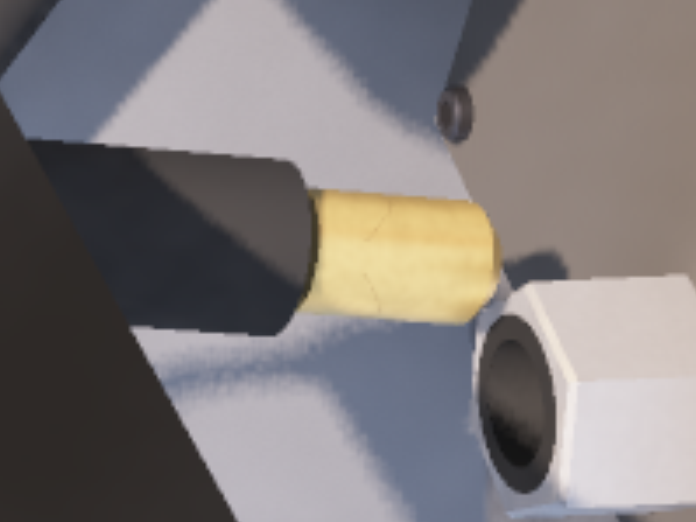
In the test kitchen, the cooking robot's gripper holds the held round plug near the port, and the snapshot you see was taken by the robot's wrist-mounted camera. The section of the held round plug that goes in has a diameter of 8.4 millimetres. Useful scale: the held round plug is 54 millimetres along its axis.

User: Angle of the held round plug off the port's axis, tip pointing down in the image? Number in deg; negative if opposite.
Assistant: 7
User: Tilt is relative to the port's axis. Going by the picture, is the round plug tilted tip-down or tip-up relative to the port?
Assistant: tip-down
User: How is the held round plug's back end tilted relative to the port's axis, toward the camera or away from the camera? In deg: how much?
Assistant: 6° toward
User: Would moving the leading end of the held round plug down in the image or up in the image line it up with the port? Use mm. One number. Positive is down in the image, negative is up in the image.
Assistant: 9
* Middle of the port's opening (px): (514, 403)
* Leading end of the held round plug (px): (478, 264)
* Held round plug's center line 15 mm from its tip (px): (261, 247)
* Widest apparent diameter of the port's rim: 129 px
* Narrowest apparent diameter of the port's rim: 54 px
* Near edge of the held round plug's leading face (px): (501, 261)
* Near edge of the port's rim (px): (543, 405)
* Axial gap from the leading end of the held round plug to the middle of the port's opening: 2 mm
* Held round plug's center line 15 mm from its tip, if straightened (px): (254, 274)
